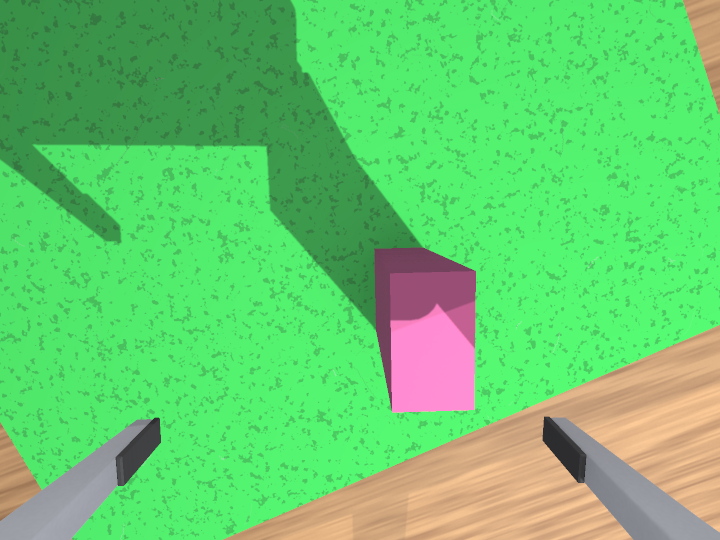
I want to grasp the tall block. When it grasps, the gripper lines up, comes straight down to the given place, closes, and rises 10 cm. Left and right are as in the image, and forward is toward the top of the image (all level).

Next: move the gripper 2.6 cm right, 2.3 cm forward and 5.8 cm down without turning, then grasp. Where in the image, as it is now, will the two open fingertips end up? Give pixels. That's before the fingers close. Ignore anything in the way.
(295, 295) and (545, 295)

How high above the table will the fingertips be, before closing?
1.1 cm

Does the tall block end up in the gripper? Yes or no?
Yes

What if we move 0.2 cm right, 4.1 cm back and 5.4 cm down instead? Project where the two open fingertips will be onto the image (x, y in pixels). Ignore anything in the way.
(237, 457) and (480, 455)

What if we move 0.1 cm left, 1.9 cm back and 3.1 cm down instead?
(205, 433) and (493, 432)
